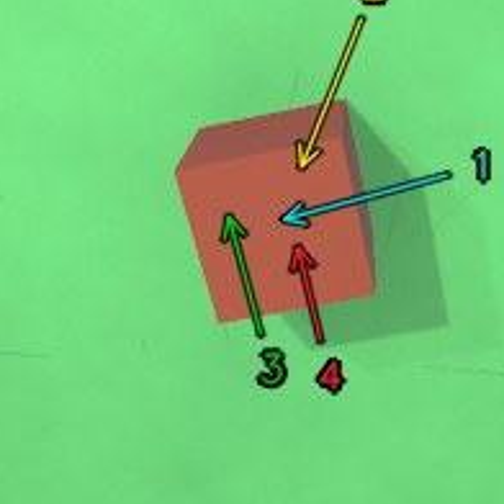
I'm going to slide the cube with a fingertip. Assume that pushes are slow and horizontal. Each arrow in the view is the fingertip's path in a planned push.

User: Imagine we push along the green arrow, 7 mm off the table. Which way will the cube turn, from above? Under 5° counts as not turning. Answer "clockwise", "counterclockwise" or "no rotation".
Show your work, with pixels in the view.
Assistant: The push goes from (260, 334) to (228, 216).
In the view, it goes mostly up.
The center of mass is at (283, 208). Projected to the push's height, it's at (286, 193).
The push's line passes left of the center of mass.
Pushing up, left of the center of mass, turns it clockwise.
Answer: clockwise
